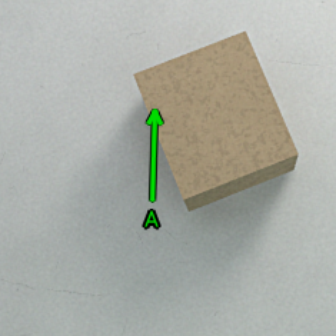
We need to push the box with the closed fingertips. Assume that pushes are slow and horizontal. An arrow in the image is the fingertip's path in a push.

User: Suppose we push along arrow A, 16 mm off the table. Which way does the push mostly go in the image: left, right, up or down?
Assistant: up

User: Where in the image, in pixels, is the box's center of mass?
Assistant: [216, 123]

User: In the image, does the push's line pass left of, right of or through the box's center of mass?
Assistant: Left of it

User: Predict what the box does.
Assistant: It slides, and turns clockwise by about 15° (seen from above).
